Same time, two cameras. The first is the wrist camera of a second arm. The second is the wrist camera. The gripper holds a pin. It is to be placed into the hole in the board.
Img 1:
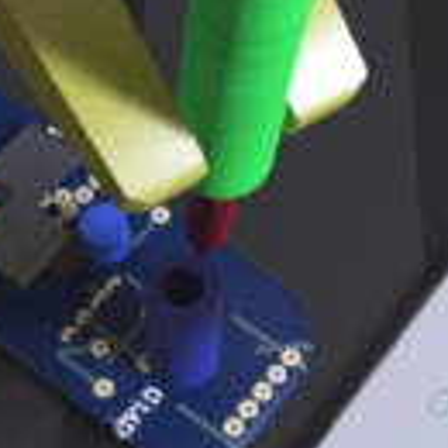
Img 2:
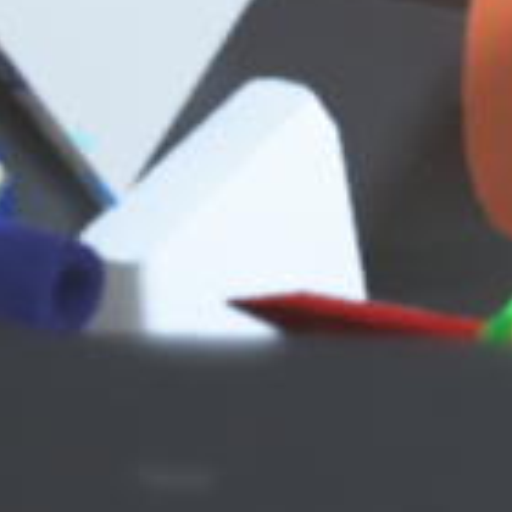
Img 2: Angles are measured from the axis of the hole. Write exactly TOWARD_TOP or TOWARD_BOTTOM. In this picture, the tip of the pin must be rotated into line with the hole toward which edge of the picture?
TOWARD_TOP
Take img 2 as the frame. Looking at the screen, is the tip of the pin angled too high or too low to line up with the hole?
Too low
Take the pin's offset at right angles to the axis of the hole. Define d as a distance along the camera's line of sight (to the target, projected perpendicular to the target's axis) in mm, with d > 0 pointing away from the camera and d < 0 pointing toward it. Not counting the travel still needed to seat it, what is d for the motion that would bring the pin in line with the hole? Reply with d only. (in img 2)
-2.0
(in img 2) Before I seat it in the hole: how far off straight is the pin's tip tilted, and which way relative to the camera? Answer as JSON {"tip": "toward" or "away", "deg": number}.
{"tip": "toward", "deg": 6}
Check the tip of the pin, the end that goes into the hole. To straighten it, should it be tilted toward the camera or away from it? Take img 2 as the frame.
Away from it
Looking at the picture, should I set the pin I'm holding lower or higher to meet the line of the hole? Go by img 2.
lower
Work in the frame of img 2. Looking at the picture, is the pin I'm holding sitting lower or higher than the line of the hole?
higher
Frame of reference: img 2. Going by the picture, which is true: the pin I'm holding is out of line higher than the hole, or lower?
higher
